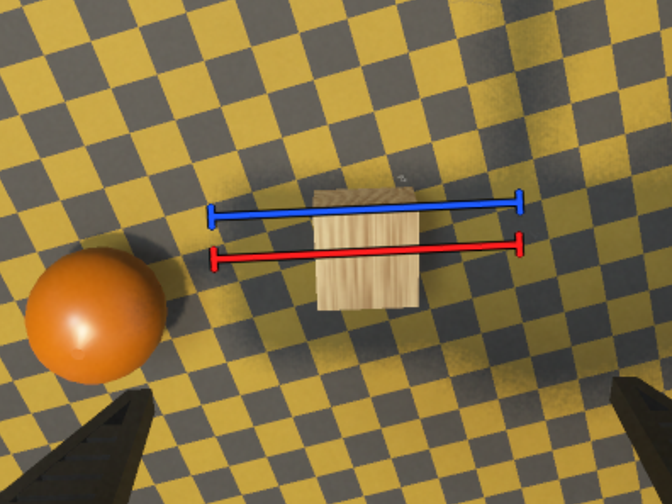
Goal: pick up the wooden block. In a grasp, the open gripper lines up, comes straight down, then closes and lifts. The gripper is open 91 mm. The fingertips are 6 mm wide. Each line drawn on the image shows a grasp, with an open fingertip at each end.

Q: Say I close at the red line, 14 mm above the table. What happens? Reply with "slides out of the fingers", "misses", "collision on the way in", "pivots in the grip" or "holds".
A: holds
